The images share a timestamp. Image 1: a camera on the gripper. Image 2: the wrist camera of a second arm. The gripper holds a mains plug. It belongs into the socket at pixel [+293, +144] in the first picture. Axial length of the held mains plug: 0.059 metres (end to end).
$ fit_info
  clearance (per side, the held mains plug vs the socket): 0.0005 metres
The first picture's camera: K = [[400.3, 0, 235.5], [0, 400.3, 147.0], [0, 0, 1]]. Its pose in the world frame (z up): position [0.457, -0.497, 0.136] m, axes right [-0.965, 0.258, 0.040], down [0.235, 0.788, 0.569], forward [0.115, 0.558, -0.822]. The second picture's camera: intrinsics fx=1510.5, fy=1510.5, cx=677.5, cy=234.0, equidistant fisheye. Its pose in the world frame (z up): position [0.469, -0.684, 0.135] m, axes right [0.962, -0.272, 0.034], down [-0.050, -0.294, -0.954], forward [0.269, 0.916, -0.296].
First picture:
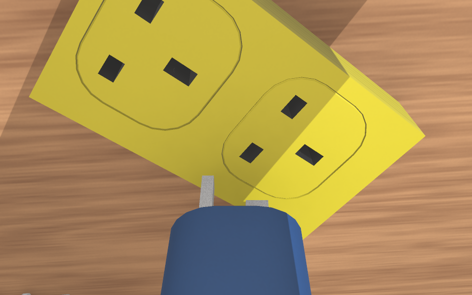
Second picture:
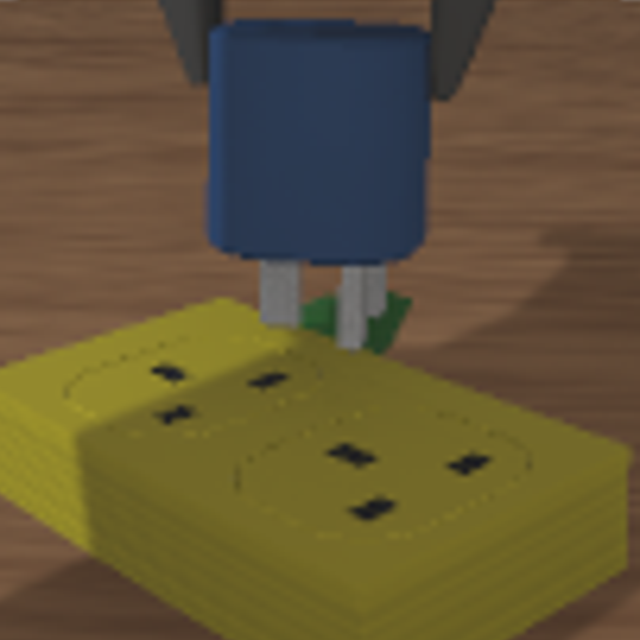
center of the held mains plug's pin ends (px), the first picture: [235, 203]
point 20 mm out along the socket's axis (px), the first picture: [303, 182]
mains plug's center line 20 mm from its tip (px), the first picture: [235, 248]
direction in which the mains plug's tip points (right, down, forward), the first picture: [0.00, -0.63, 0.78]
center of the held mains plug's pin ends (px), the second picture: [316, 326]
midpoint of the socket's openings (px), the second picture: [192, 383]
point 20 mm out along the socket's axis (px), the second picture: [184, 282]
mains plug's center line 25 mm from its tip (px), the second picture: [318, 203]
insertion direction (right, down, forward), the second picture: [-0.03, 0.95, 0.30]
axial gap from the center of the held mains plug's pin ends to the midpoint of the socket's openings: 3.8 mm
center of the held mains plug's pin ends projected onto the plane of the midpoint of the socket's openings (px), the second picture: [317, 344]
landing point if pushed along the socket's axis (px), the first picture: [235, 196]
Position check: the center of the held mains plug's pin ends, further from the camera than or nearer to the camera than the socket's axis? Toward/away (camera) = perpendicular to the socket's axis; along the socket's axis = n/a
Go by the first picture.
further
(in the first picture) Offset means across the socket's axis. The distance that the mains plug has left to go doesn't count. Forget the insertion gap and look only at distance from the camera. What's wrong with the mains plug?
Too far from the camera.
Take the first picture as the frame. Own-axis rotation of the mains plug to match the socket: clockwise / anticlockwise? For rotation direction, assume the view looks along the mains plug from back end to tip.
clockwise
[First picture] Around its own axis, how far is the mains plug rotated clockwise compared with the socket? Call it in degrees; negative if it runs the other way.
-37
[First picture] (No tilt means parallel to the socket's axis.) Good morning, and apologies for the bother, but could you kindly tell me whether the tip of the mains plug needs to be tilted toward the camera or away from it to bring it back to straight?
Away
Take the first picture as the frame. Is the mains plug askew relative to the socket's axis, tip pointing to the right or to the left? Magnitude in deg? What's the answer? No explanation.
right, 3°
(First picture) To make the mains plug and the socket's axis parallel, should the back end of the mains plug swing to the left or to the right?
right
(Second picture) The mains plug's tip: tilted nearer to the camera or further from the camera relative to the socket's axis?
nearer
